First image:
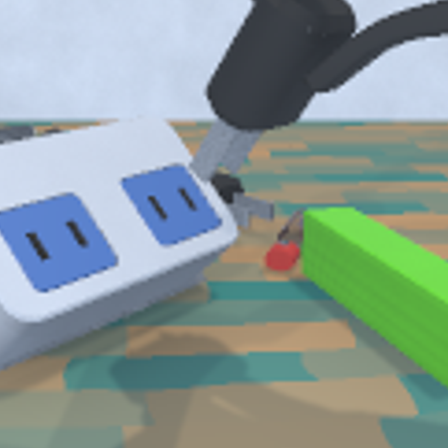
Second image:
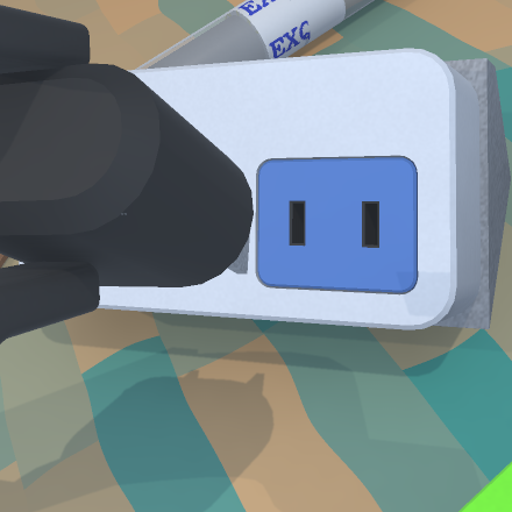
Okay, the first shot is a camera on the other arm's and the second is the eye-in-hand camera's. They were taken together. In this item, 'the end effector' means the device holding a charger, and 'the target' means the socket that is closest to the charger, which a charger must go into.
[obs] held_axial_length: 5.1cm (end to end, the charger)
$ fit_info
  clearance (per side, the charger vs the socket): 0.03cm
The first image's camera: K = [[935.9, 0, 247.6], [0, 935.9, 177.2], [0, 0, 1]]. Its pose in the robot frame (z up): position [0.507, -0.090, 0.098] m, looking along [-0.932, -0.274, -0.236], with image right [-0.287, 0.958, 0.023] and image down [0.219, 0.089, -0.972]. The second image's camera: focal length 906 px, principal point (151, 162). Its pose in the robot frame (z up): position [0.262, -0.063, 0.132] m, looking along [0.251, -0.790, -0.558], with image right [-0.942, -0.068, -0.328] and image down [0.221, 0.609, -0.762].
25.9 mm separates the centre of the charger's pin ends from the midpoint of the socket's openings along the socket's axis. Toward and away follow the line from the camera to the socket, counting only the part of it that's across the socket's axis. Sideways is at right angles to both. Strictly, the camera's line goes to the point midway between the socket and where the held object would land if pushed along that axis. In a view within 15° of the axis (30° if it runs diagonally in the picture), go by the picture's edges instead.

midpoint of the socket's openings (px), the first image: (173, 203)
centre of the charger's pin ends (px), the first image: (212, 170)
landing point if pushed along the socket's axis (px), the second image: (269, 250)

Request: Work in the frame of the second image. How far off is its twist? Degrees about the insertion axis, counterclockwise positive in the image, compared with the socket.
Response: +2.2

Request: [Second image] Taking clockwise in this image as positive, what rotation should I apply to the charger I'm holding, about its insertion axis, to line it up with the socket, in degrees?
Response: +2.2°

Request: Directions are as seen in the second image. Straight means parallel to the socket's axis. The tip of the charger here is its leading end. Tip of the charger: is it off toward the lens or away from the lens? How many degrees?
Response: Away from the lens, 3.4°

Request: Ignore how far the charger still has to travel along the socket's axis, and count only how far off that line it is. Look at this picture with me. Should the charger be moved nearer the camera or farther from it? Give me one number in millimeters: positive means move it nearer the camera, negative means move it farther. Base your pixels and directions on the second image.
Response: +11.6 mm

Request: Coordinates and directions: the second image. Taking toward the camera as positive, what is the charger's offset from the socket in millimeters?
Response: -11.6 mm
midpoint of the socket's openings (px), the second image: (333, 223)
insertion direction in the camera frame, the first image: [-0.60, 0.56, 0.56]
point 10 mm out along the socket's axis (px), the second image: (313, 223)

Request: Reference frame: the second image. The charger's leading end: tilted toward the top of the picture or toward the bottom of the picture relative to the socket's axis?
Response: down

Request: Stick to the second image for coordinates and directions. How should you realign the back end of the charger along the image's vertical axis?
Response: Tilt it down
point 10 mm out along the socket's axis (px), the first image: (193, 182)

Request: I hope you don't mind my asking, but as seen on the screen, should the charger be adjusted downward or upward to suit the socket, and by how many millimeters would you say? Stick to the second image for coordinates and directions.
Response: Upward, 4.3 mm

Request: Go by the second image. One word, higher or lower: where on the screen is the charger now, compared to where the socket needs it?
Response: lower
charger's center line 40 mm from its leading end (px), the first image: (292, 39)
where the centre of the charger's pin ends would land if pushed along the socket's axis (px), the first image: (155, 226)
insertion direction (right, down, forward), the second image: [0.49, 0.06, 0.87]
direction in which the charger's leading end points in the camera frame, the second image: [0.43, 0.31, 0.85]
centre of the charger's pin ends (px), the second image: (204, 253)
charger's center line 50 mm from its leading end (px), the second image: (20, 145)
